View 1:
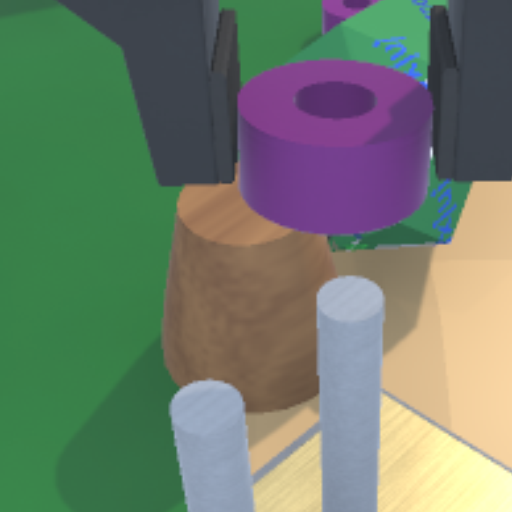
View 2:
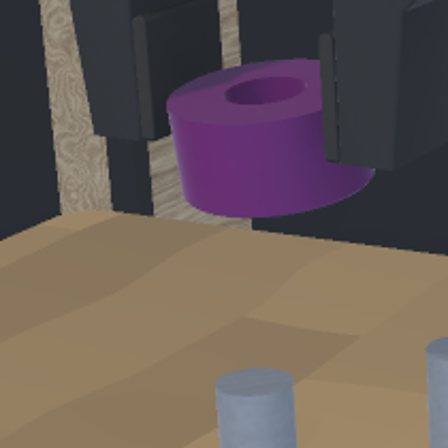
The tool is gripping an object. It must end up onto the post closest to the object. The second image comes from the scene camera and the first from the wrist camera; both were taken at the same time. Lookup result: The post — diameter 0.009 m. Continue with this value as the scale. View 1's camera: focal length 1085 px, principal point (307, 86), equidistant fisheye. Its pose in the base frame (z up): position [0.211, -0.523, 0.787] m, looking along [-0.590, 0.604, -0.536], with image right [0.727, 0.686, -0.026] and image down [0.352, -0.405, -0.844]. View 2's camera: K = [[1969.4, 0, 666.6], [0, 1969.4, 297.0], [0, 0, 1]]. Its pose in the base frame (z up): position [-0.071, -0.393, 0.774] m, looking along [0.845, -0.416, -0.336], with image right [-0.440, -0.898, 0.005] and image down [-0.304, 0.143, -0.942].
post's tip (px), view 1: (350, 298)
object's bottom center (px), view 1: (333, 184)
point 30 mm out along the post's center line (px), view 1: (349, 111)
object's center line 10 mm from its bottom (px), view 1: (335, 108)
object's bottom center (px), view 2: (280, 181)
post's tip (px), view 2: (254, 381)
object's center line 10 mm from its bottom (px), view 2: (266, 99)
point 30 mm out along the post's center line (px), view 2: (236, 133)
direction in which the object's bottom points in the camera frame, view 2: [0.07, 0.90, 0.43]
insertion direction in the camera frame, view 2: [-0.01, 0.94, 0.34]
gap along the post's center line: 23.2 mm
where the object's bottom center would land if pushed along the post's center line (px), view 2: (291, 369)
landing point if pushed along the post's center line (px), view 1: (335, 325)
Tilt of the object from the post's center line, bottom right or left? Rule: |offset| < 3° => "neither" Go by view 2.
right
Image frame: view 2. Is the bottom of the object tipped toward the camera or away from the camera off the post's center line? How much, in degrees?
away, 4.7°
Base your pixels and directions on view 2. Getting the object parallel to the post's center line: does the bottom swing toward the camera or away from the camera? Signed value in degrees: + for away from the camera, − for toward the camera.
-4.7
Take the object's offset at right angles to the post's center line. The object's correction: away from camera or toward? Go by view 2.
Toward the camera.
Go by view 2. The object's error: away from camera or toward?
Away from the camera.
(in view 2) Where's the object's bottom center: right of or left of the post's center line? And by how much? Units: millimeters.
right, 4.4 mm
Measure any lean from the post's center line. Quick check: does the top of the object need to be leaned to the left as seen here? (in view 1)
Yes.
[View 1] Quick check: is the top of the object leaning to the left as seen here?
No.
